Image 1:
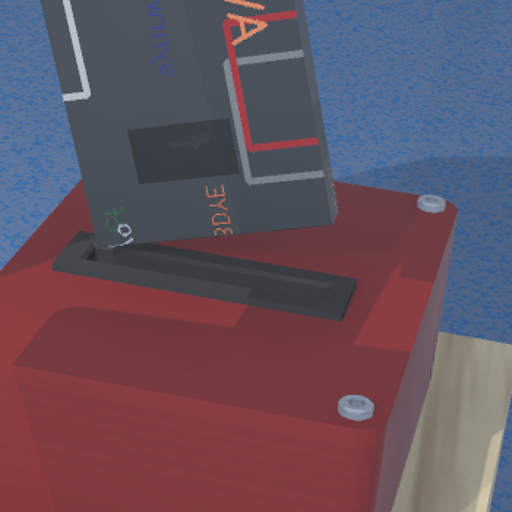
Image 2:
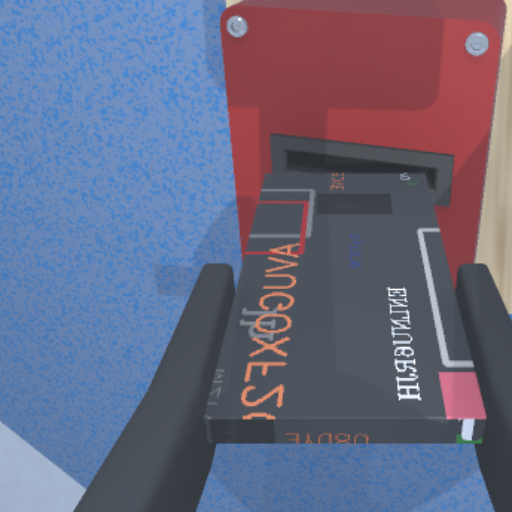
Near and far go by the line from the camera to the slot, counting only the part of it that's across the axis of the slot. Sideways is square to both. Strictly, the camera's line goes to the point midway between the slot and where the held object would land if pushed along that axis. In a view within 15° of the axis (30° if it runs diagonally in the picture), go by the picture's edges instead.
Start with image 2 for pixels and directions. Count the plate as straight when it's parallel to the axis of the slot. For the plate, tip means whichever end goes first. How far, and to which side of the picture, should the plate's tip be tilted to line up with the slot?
14.5° to the right
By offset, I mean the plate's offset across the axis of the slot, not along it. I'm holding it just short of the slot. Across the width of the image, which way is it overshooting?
To the left.
